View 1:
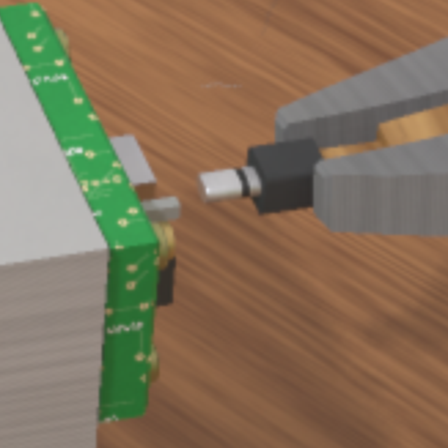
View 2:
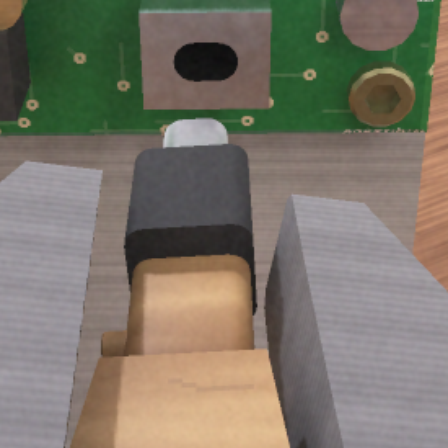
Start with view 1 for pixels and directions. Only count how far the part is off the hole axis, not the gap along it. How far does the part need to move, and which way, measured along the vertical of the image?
2 mm toward the top
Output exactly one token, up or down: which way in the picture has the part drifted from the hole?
down
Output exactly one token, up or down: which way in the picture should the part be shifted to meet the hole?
up
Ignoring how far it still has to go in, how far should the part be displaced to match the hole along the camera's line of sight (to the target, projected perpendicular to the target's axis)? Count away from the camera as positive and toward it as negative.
-1 mm
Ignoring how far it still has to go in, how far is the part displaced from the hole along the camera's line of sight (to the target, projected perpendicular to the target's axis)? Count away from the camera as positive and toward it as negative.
+1 mm
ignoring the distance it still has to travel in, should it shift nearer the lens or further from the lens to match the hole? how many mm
nearer the lens, 1 mm
